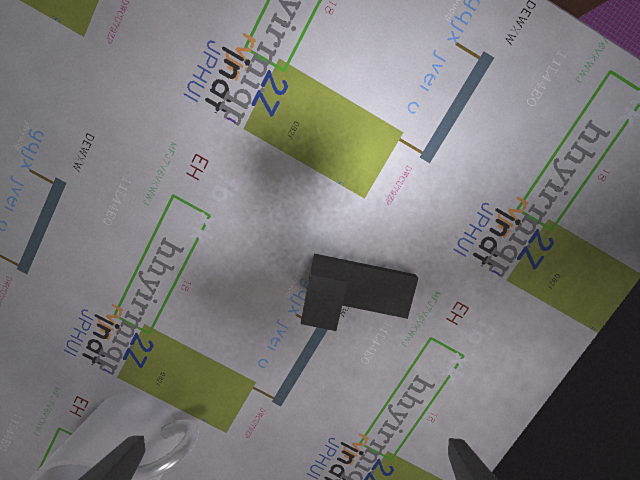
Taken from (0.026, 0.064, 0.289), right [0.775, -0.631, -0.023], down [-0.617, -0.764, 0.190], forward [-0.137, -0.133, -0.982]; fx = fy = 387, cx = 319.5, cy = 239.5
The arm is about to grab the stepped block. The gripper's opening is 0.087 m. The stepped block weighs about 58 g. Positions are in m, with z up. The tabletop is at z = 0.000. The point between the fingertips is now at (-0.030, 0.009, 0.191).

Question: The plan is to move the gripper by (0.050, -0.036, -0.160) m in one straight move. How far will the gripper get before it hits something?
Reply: About 0.142 m

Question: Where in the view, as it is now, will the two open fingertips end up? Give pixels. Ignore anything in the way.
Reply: (340, 276) and (468, 276)
